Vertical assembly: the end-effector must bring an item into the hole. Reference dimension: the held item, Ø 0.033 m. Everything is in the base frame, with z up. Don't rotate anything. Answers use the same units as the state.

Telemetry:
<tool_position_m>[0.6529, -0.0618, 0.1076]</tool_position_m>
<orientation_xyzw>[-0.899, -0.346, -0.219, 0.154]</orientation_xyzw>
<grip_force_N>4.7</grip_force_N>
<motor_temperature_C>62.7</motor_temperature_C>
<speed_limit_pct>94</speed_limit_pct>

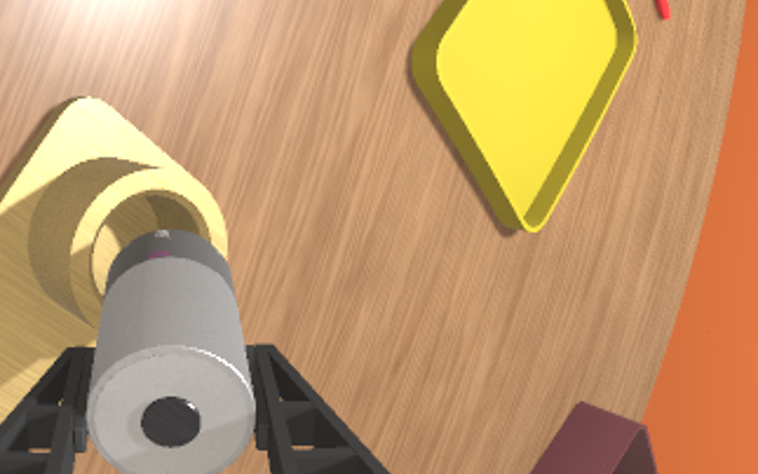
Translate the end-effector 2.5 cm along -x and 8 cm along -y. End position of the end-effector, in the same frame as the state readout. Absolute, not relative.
[0.6279, -0.1418, 0.1076]
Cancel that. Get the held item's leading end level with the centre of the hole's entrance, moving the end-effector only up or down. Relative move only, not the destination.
[0.0000, 0.0000, -0.0162]
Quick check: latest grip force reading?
4.7 N
